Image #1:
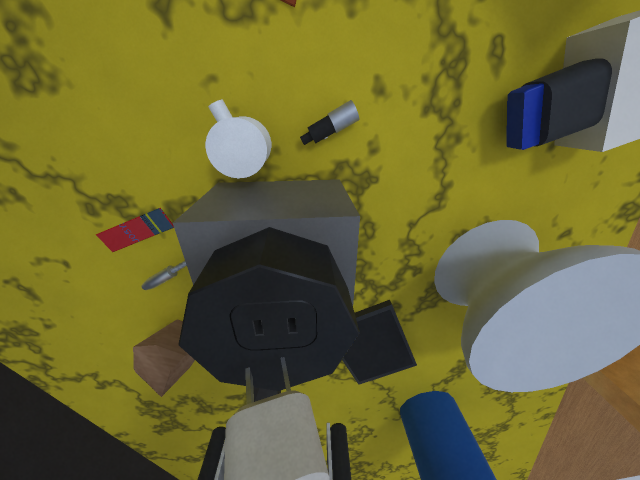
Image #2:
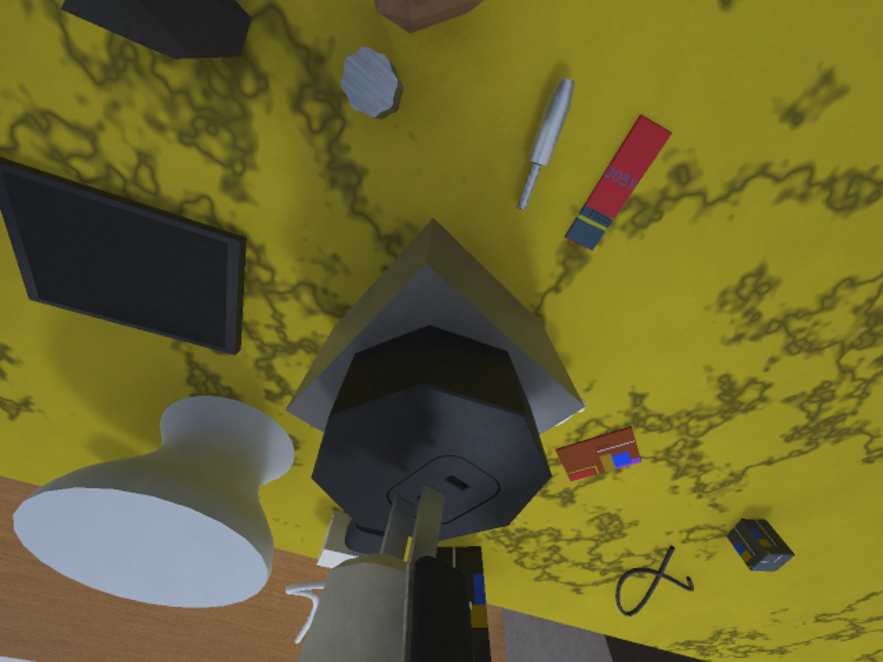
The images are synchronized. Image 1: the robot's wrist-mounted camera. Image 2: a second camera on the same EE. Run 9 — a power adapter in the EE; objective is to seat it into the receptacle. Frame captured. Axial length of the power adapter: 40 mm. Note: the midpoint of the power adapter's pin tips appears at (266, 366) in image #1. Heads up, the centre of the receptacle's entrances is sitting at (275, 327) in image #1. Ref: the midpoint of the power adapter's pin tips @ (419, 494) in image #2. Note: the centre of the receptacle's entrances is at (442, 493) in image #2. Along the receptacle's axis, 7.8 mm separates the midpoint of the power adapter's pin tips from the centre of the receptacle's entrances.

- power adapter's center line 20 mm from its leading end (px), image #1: (273, 426)
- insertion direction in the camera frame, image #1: [-0.07, -0.48, 0.88]
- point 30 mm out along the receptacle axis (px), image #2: (441, 617)
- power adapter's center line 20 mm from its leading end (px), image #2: (399, 586)
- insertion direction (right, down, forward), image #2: [0.01, -0.51, 0.86]
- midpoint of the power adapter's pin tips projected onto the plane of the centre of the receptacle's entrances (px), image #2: (421, 469)
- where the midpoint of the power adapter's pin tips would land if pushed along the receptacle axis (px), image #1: (268, 348)
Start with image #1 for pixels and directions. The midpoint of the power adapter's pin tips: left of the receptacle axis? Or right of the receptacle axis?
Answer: left
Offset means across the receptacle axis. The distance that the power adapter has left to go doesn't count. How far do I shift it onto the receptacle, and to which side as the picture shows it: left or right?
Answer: 1.4 mm to the right
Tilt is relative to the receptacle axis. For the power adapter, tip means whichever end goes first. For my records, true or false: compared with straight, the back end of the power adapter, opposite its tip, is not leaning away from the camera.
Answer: True
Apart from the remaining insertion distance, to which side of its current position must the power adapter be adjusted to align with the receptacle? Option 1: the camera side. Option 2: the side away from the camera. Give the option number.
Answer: 1
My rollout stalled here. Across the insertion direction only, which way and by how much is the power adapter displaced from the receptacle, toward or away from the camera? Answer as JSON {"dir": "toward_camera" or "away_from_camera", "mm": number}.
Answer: {"dir": "away_from_camera", "mm": 12.6}
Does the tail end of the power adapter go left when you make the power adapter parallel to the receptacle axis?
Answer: yes
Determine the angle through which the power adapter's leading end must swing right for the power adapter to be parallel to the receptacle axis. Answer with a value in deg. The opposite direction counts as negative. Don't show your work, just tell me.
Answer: 13
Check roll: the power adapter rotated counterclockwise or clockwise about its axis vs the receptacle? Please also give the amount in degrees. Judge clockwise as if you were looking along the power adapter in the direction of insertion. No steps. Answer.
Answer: 2° counterclockwise
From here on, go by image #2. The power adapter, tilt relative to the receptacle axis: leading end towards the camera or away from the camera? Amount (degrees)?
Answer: 10° towards
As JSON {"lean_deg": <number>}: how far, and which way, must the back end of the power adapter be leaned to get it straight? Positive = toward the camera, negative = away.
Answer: {"lean_deg": 10}
